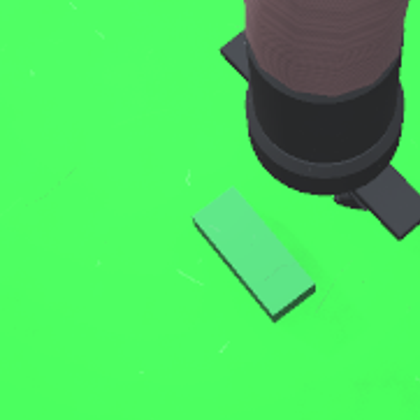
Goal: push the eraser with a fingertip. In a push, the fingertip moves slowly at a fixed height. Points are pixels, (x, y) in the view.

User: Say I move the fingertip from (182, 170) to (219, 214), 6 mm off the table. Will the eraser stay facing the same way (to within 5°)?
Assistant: Yes.
